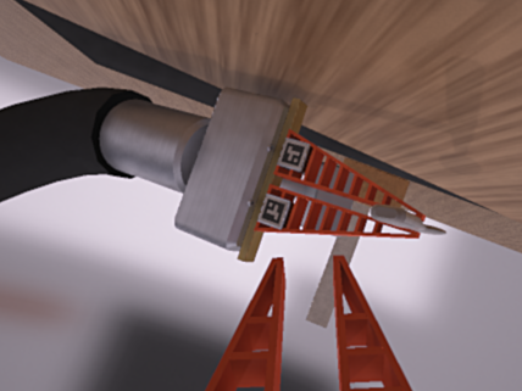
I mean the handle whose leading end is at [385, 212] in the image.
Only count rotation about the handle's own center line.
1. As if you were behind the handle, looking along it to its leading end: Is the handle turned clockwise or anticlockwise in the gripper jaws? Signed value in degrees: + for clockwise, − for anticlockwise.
8
